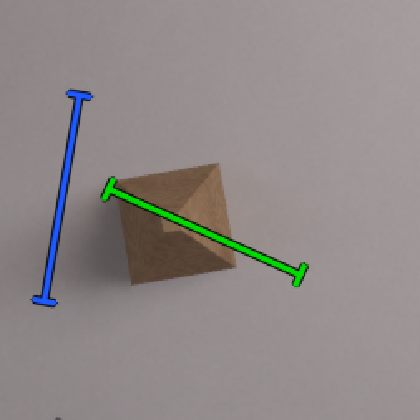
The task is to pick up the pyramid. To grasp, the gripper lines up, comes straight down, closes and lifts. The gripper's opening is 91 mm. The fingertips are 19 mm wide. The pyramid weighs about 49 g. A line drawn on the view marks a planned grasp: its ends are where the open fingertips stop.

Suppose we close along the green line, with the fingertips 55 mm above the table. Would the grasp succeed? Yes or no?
Yes
